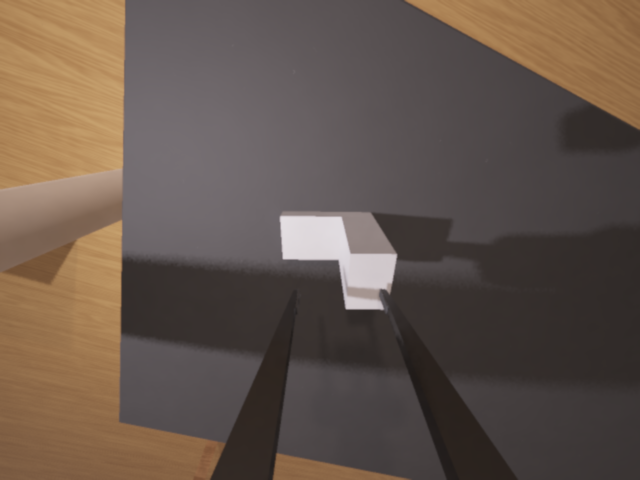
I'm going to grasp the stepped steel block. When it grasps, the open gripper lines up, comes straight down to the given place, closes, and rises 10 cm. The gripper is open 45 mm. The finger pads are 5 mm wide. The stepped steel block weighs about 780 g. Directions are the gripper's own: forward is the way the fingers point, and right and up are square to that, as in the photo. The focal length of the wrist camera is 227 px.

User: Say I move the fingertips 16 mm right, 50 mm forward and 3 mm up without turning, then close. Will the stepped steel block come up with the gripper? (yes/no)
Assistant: yes

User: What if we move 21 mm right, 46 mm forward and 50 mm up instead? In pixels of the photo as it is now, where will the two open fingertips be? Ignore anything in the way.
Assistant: [334, 186] and [402, 186]

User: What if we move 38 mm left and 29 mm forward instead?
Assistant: [248, 265] and [313, 265]

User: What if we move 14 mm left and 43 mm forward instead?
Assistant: [286, 255] and [347, 255]

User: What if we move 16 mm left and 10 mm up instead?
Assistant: [269, 277] and [351, 276]
